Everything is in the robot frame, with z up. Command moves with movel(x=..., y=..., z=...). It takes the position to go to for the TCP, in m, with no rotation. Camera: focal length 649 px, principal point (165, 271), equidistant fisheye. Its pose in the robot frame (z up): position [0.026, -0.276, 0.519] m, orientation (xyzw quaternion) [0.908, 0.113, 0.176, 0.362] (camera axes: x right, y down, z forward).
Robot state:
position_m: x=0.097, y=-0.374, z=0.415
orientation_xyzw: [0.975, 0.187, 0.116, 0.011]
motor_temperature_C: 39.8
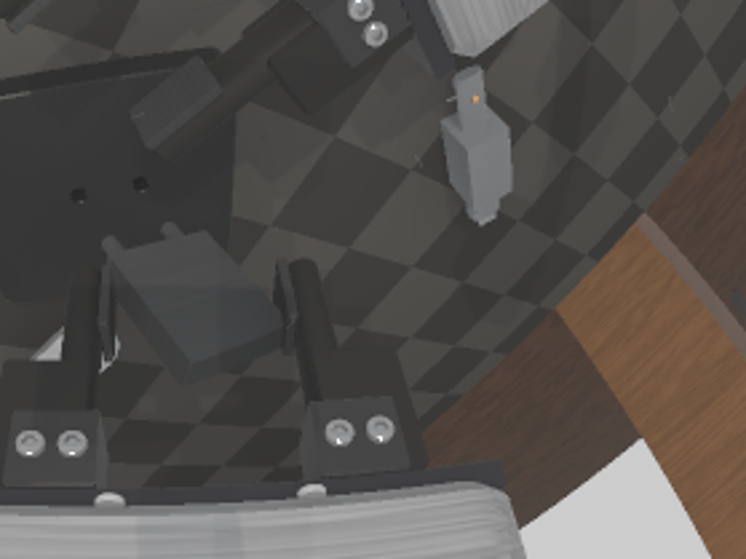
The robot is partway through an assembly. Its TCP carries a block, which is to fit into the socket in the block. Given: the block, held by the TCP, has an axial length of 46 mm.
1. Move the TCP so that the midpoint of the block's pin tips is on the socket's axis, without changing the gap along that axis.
movel(x=0.094, y=-0.377, z=0.415)

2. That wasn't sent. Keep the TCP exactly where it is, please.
movel(x=0.097, y=-0.374, z=0.415)
